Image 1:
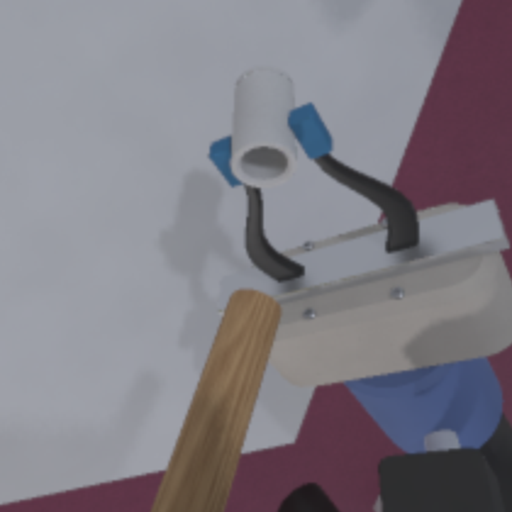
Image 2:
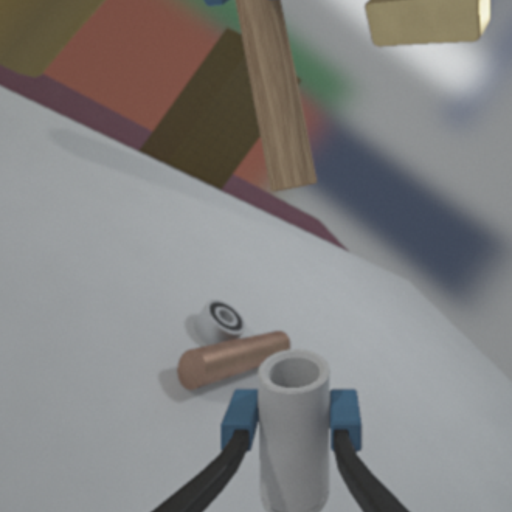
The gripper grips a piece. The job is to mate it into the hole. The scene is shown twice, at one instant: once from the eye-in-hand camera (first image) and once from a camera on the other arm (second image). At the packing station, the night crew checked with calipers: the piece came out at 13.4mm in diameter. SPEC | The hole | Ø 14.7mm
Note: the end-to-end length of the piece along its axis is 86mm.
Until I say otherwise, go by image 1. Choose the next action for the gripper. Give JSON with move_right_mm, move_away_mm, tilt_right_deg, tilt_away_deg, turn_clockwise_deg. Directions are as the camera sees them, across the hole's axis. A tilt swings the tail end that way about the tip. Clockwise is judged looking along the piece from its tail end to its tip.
{"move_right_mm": 2.1, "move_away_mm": 3.7, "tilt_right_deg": 15, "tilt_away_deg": 4, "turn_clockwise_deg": 0}
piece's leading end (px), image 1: [255, 305]
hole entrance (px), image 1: [264, 166]
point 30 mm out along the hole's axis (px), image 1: [263, 244]
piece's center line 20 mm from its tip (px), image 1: [232, 376]
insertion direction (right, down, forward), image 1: [0.08, -0.77, 0.64]
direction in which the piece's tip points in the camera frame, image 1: [0.33, -0.70, 0.63]
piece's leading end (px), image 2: [294, 187]
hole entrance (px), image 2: [294, 368]
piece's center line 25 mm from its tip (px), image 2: [278, 103]
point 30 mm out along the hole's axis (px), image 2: [293, 266]
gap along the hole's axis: 52 mm
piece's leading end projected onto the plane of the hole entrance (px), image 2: [295, 359]
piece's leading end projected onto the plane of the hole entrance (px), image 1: [257, 157]
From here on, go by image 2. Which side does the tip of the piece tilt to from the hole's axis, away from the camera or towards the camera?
towards
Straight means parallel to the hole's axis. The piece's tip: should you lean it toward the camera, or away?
away
